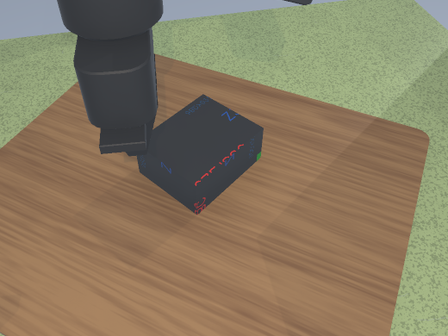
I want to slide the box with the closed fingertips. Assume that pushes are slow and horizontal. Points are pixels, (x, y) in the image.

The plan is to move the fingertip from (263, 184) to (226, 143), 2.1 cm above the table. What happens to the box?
It slides, and turns counterclockwise by about 25° (seen from above).
